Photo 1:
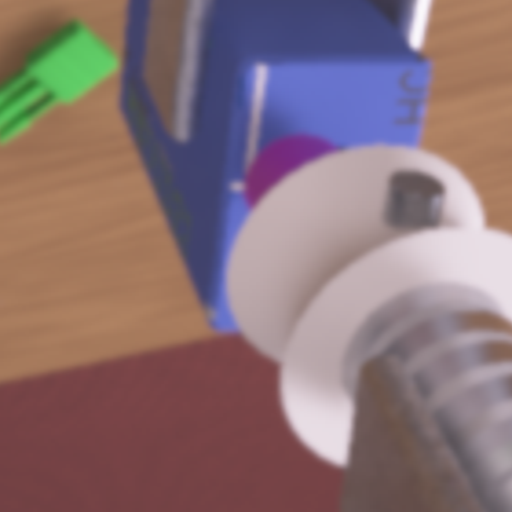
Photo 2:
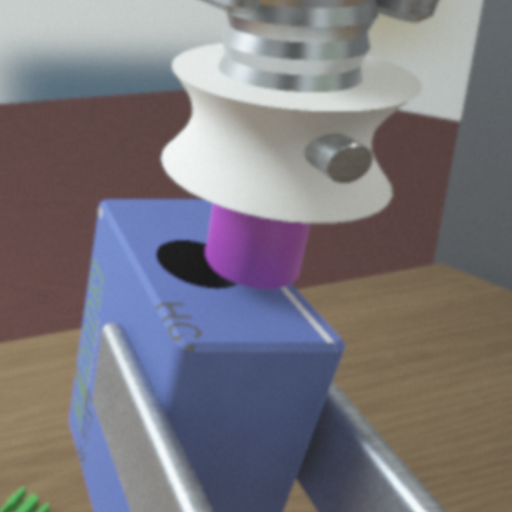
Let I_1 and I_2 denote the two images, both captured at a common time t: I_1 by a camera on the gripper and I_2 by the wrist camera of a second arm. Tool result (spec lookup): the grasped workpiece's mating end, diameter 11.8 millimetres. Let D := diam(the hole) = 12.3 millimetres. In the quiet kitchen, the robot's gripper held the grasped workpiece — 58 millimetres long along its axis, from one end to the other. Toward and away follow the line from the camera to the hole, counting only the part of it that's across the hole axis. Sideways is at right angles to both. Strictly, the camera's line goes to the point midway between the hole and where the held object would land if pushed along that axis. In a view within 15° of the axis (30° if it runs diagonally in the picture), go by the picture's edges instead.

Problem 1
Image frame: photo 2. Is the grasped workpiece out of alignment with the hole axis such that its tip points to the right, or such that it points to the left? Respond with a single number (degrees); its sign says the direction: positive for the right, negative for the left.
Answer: 3

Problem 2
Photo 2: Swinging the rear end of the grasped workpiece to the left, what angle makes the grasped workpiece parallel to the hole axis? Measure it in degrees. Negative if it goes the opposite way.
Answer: -3

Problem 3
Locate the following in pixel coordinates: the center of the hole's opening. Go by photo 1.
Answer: (328, 193)

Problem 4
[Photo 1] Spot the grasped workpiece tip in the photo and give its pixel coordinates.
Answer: (292, 178)

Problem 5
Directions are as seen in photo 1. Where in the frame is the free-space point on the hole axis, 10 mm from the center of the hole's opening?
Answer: (362, 244)

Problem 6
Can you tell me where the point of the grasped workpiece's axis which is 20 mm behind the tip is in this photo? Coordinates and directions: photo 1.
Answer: (376, 289)

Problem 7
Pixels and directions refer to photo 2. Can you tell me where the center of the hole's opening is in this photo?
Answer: (198, 262)

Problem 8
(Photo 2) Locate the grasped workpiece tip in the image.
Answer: (250, 264)

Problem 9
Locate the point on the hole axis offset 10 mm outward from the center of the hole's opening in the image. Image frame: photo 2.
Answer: (211, 206)

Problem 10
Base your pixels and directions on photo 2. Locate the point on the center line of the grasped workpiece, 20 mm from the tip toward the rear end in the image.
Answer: (273, 139)

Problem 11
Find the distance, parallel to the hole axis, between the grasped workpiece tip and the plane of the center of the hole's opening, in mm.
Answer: 3 mm

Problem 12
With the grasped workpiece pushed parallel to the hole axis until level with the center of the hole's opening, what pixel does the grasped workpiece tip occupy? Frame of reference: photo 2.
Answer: (246, 278)

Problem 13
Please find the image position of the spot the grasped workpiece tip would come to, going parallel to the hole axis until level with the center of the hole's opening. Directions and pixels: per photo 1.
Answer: (285, 166)
